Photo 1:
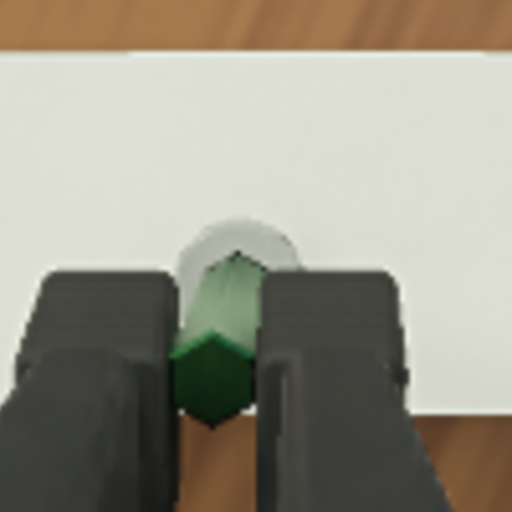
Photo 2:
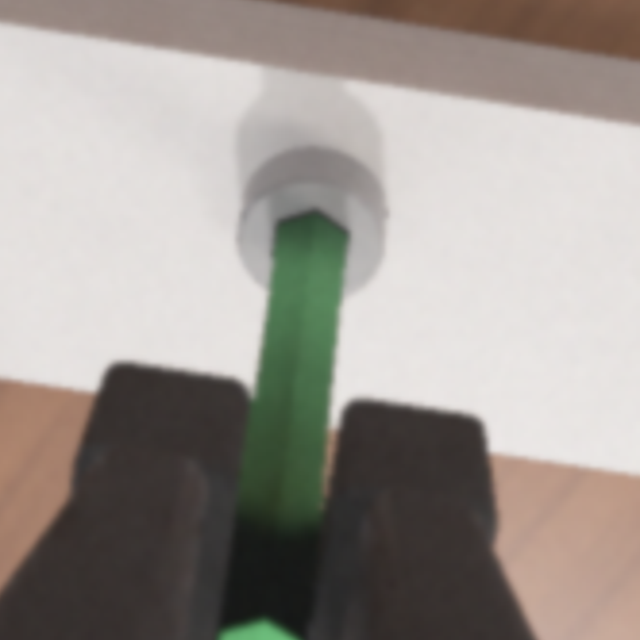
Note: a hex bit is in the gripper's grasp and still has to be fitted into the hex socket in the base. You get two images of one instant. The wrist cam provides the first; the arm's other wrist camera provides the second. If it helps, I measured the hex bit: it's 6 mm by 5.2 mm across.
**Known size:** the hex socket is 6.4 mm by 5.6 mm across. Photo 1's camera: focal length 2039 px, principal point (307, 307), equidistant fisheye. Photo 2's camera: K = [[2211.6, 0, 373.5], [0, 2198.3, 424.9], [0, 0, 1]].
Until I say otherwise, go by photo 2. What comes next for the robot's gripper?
It's lined up and straight, so slide it straight in.
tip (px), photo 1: (237, 290)
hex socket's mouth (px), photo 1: (237, 290)
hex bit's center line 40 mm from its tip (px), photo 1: (215, 367)
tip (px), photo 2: (310, 245)
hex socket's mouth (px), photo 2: (310, 245)
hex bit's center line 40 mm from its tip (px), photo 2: (266, 597)
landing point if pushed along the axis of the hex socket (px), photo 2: (310, 244)
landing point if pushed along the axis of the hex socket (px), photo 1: (237, 290)
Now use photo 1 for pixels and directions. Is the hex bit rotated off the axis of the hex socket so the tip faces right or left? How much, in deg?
0°
